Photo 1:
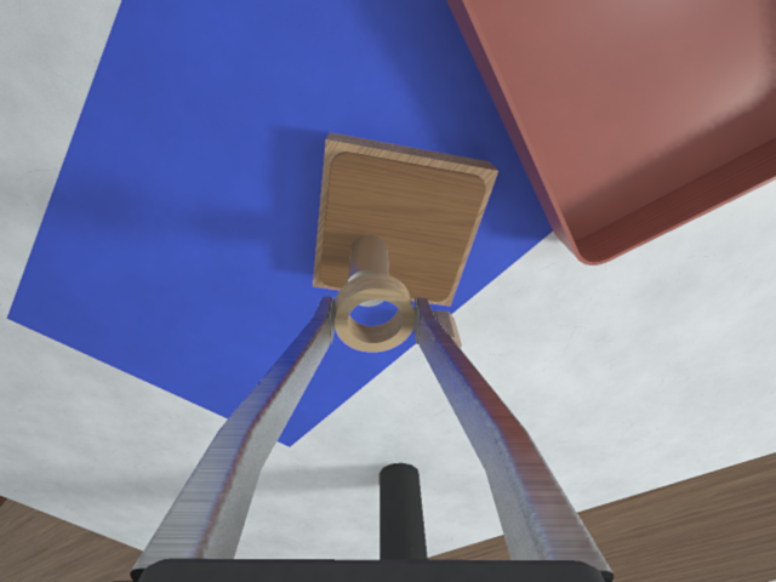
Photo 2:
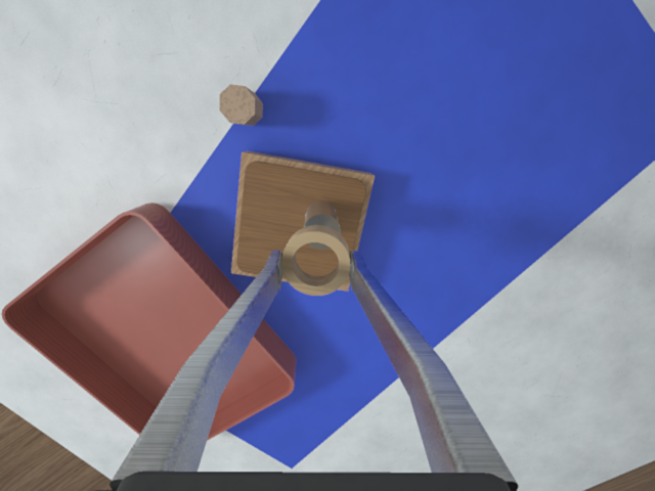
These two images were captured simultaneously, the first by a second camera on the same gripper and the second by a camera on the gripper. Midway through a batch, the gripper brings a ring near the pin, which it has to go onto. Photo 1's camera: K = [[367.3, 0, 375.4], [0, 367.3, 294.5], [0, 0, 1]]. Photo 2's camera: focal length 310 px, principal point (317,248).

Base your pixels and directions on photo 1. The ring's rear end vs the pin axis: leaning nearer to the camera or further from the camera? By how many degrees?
0°
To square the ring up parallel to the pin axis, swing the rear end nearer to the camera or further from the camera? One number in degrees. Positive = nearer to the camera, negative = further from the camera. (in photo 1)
0
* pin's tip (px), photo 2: (322,232)
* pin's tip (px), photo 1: (368,288)
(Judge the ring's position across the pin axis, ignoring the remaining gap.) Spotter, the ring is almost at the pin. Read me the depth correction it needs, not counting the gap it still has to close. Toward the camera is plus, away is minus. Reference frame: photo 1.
-7.1 mm
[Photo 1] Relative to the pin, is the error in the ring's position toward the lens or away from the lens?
Toward the lens
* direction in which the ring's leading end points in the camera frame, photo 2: [0.08, -0.33, 0.94]
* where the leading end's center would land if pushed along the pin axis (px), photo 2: (317,242)
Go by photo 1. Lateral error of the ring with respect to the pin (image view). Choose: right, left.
Right
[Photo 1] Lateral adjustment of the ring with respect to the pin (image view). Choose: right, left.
Left
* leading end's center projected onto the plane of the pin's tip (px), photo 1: (373,278)
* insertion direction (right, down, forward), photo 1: [0.00, -0.56, 0.83]
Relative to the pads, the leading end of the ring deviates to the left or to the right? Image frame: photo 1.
left
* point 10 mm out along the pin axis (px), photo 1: (367,299)
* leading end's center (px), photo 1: (373,305)
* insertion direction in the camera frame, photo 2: [0.00, -0.34, 0.94]
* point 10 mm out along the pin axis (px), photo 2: (322,236)
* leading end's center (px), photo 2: (317,256)
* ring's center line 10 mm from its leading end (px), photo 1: (374,318)
